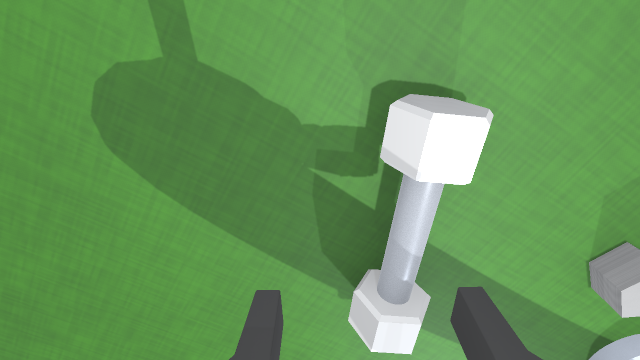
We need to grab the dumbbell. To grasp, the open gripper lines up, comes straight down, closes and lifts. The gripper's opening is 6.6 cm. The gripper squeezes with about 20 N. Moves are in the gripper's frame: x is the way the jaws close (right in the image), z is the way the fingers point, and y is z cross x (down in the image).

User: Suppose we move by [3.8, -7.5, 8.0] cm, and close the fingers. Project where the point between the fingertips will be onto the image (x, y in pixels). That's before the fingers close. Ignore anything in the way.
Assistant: [427, 70]

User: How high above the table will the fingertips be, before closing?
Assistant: 2.7 cm

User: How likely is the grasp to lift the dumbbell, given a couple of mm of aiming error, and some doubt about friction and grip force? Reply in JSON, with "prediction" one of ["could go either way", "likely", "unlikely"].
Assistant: {"prediction": "unlikely"}

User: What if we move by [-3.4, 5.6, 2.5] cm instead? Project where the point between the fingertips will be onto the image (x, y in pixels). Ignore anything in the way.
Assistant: [291, 344]

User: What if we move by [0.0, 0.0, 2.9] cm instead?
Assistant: [359, 257]

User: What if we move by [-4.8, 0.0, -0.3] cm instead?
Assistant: [240, 315]

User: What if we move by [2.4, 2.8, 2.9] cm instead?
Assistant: [404, 299]

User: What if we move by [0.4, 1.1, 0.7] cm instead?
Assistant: [374, 309]

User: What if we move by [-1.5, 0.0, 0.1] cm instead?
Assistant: [329, 305]

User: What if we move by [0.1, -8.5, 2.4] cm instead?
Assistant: [372, 66]

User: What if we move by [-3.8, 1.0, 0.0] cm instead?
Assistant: [271, 325]
